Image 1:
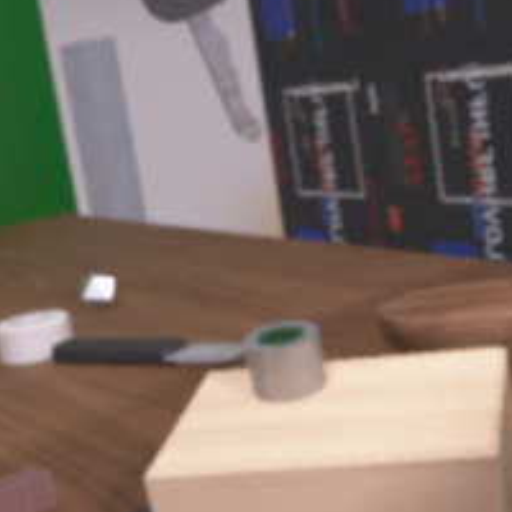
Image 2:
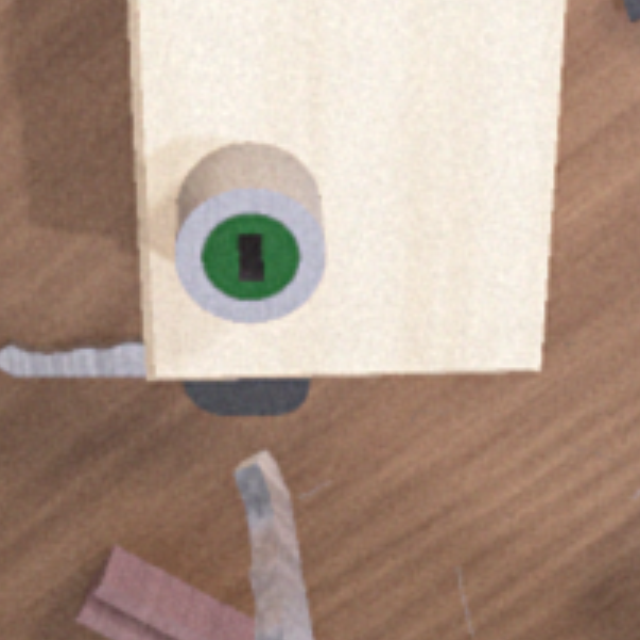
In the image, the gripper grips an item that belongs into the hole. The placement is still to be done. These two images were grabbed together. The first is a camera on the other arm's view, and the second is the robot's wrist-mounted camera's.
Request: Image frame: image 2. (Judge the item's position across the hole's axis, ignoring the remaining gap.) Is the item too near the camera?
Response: Yes

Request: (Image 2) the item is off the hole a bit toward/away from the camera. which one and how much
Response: toward, 3.3 mm

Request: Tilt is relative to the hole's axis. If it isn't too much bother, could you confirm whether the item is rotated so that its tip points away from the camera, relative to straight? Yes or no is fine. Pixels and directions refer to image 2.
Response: No

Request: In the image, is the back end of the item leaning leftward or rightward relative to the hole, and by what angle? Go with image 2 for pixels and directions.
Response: Rightward, 5°

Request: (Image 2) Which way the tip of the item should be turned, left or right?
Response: It should be turned to the right.

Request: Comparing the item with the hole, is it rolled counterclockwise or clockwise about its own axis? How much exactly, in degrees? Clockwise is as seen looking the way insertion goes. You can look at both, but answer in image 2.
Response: counterclockwise, 31 degrees

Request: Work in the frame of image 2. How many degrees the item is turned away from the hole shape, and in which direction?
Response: 31° counterclockwise
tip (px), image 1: (255, 140)
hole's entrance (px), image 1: (280, 335)
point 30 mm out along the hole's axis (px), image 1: (257, 221)
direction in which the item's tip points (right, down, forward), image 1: [0.38, 0.85, 0.36]
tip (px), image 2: (257, 461)
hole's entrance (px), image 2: (250, 257)
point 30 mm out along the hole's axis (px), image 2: (254, 385)
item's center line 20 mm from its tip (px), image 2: (281, 620)
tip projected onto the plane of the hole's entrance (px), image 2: (250, 233)
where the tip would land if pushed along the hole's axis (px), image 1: (293, 334)

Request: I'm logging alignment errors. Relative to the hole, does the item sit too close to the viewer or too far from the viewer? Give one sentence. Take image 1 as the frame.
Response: It sits too close to the viewer.

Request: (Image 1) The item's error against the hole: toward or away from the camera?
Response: Toward
